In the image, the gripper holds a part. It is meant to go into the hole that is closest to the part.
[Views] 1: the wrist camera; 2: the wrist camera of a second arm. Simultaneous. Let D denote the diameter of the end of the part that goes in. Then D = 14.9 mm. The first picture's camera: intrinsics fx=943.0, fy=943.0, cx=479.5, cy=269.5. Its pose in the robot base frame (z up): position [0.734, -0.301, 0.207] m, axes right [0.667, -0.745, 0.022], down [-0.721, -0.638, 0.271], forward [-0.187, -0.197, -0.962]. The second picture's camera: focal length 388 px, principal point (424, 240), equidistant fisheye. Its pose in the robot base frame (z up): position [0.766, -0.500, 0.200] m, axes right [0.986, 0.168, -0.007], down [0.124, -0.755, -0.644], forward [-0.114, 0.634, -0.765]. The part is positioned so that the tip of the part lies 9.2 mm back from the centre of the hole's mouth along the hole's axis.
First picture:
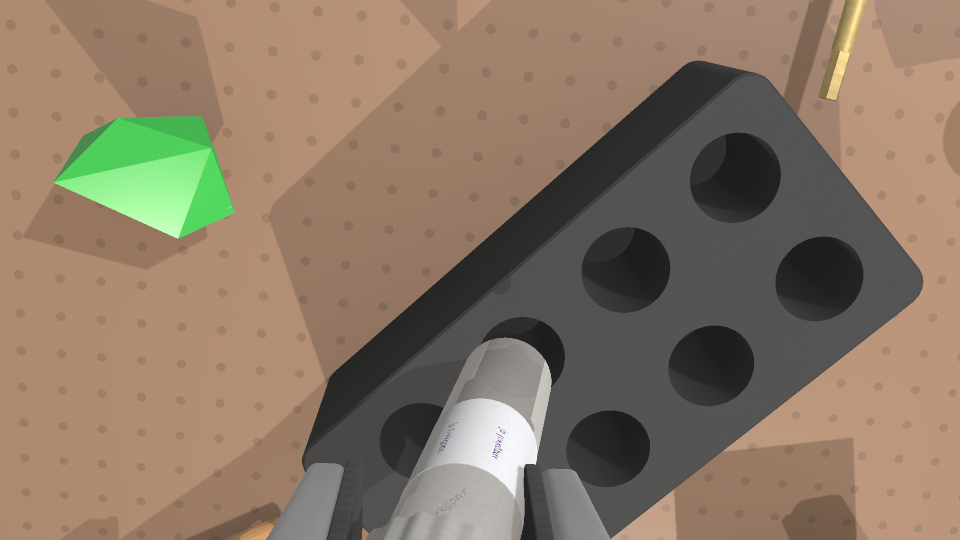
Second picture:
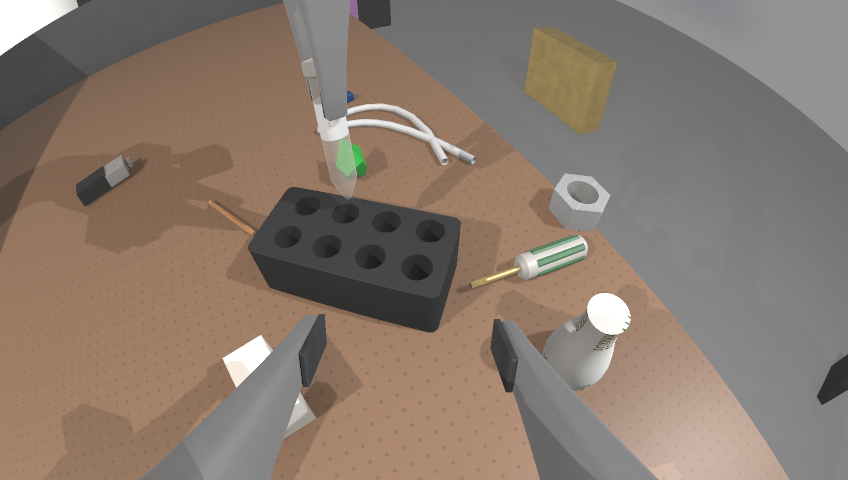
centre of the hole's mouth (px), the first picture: (521, 358)
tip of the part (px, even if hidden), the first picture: (515, 353)
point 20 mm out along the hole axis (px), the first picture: (529, 400)
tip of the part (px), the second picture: (348, 197)
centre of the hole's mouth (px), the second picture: (345, 213)
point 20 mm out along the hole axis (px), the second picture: (339, 188)
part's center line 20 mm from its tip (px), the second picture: (341, 167)
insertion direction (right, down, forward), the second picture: [0.01, 0.64, 0.76]
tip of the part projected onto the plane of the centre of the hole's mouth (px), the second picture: (350, 208)
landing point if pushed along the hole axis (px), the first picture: (512, 336)
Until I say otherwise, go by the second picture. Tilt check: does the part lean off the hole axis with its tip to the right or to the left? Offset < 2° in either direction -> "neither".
neither
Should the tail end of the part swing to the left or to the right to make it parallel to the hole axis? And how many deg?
right, 1.2°
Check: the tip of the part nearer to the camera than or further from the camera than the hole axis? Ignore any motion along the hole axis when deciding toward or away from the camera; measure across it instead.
further
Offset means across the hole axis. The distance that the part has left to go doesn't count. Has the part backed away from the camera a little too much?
Yes
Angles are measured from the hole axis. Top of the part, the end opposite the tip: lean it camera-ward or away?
Camera-ward
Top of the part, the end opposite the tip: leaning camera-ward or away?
Away
